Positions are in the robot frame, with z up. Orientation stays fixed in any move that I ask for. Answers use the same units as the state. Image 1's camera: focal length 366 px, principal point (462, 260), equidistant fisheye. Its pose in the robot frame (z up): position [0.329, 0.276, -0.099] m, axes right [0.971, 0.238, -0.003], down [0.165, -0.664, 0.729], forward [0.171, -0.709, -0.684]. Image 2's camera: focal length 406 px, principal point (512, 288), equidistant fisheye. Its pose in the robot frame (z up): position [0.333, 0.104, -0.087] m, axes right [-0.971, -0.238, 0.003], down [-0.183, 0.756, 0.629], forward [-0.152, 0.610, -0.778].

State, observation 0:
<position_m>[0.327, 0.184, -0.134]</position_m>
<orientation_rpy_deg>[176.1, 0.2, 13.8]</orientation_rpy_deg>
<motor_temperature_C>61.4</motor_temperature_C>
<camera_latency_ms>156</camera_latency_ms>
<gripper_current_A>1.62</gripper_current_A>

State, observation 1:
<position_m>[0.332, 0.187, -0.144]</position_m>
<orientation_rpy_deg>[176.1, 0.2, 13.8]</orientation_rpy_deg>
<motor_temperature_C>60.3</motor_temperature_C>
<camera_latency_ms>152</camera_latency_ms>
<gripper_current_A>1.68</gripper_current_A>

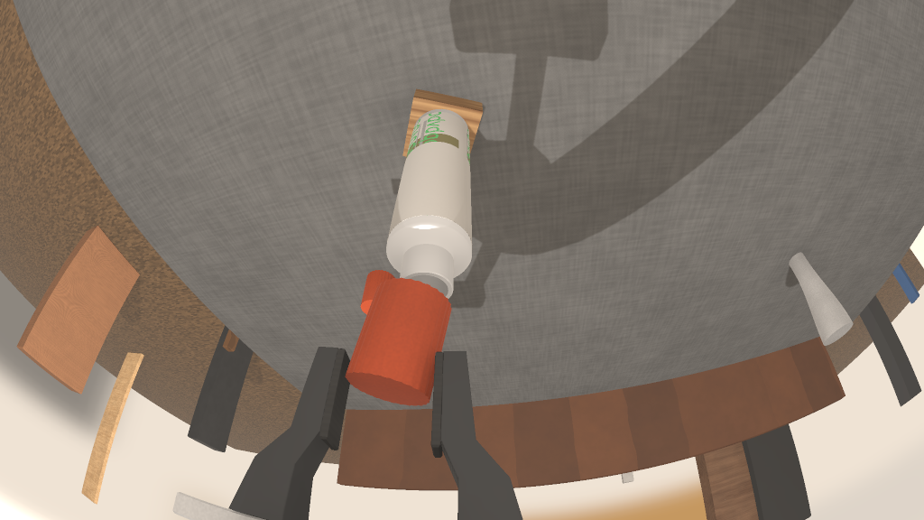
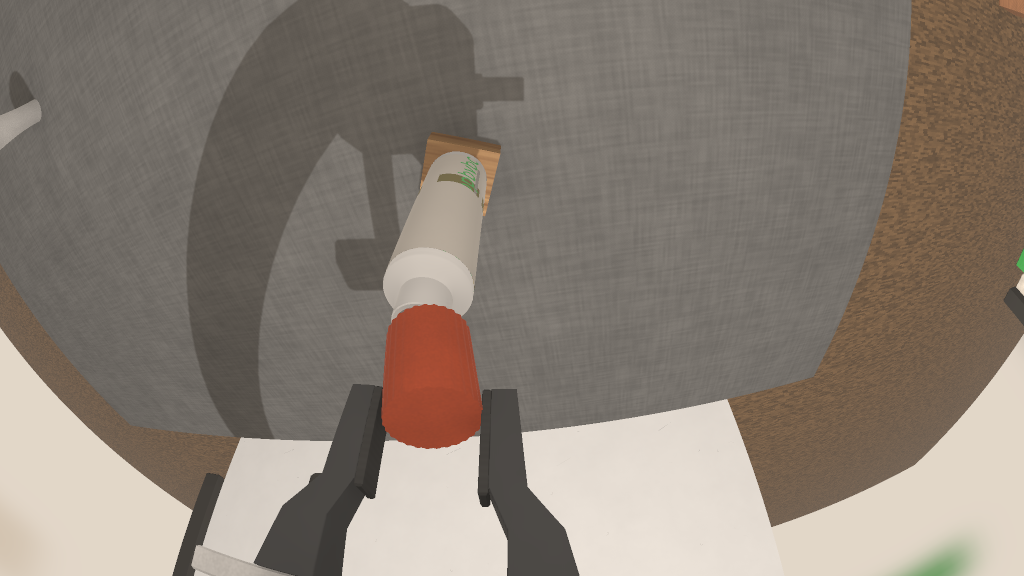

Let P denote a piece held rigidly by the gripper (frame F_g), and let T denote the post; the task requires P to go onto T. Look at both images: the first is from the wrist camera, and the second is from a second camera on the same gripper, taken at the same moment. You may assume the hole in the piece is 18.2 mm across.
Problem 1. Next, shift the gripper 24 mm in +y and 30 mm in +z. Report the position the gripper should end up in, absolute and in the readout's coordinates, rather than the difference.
[0.332, 0.211, -0.114]
